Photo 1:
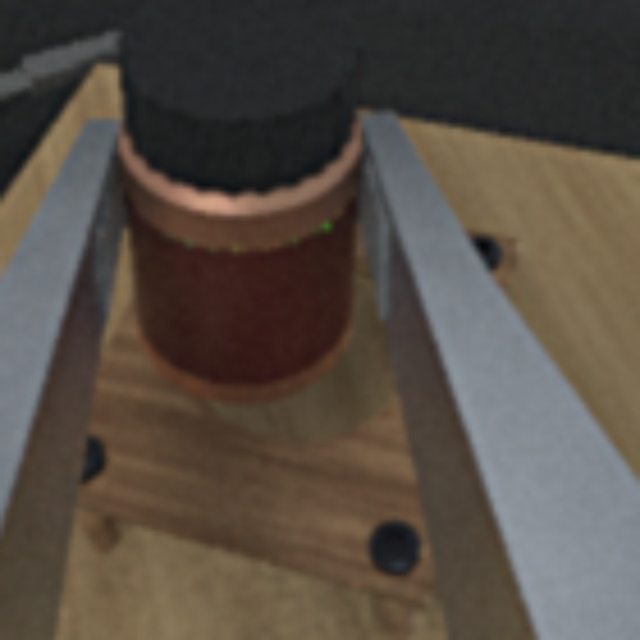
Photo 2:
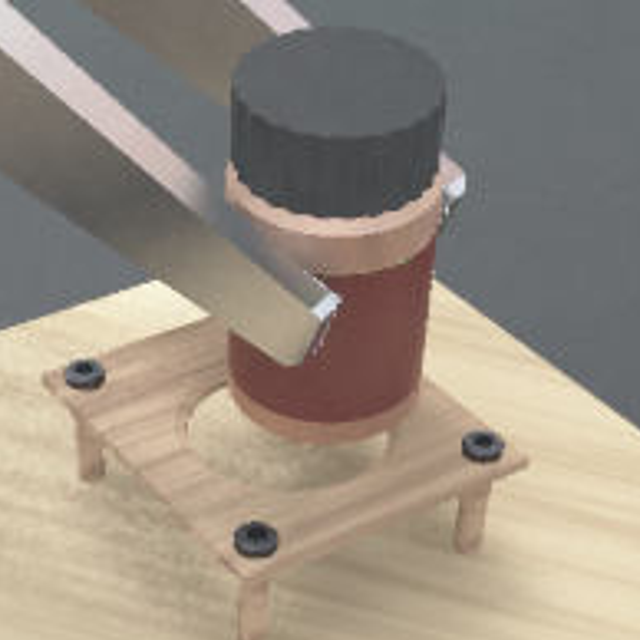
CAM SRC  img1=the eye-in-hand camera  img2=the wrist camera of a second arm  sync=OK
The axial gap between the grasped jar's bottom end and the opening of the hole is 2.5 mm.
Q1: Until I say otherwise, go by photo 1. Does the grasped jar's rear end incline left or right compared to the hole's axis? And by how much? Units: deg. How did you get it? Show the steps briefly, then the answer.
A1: Lower end at (244, 324)
50 mm back along its center line: (239, 59)
If it were straight, that would be at (211, 66)
The difference has a component of 27.8 px right
At about 8.04 px/mm, that's 27.8 / 8.04 = 3.5 mm
Its rear end leans asin(3.5 / 50) = 4° that way, so its lower end points left
=> Right, 4 degrees

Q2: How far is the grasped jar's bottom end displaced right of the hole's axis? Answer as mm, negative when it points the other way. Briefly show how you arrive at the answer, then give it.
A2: Lower end at (244, 324), hole at (301, 339)
Gap along the axis ≈ 2.5 mm
Pushed straight in, it lands at (246, 335)
Its miss has a component of 54.6 px left
Scale that way ≈ 6.69 px/mm
Offset = 54.6 / 6.69 = 8.2 mm
=> -8.2

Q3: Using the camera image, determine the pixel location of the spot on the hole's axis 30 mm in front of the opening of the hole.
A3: (289, 198)

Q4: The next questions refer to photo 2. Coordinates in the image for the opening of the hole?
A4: (288, 423)

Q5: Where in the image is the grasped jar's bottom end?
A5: (323, 390)

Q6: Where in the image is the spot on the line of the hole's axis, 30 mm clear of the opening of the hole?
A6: (296, 254)

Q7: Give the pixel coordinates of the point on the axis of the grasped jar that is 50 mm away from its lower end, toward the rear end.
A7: (338, 98)

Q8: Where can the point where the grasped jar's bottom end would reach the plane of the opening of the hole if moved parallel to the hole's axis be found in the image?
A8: (322, 403)

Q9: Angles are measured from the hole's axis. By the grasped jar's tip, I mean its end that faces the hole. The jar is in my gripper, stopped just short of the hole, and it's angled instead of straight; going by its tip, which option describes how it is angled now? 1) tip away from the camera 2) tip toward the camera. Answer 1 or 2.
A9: 1

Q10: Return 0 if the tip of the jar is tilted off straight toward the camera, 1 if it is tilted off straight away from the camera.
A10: 1

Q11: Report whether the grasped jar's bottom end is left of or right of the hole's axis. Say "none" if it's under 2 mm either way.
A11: Right

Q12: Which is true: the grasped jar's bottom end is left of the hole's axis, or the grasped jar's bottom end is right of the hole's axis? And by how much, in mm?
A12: Right, 5.6 mm
